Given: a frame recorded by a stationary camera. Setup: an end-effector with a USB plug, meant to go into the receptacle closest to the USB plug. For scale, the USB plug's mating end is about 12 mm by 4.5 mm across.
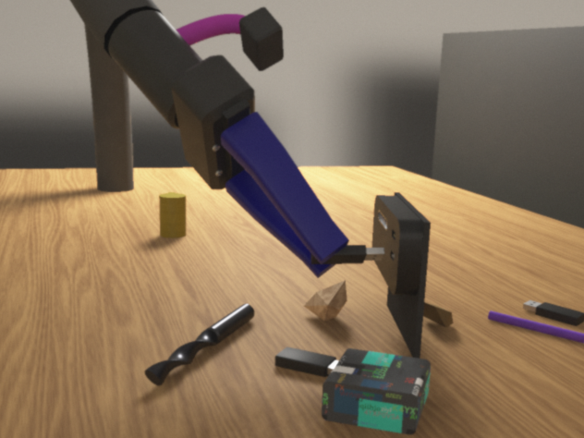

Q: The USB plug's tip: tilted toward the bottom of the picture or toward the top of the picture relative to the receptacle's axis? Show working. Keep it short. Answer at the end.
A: Tip at (382, 253)
30 mm back along its center line: (336, 254)
If it were straight, that would be at (336, 253)
The difference has a component of 1.5 px toward the bottom of the picture
At about 1.57 px/mm, that's 1.5 / 1.57 = 1.0 mm
Its back end leans asin(1.0 / 30) = 2° that way, so its tip points toward the top of the picture
So: up

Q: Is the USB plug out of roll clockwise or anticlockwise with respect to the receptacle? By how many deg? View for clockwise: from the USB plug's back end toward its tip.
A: 37° anticlockwise

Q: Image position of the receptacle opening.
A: (392, 255)

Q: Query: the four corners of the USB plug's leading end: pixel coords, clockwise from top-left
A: (384, 247), (384, 253), (381, 260), (381, 254)

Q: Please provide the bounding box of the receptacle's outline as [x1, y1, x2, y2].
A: [390, 249, 394, 261]

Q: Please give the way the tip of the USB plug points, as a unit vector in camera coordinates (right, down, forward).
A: [0.99, -0.01, 0.16]

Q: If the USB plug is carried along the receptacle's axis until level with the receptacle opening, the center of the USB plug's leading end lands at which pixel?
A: (391, 254)
